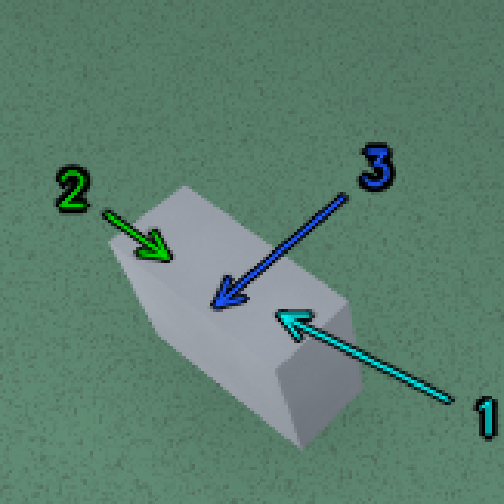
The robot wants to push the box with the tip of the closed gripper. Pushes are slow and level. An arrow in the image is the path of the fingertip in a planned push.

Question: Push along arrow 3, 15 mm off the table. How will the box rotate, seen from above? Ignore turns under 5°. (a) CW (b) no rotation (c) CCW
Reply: c
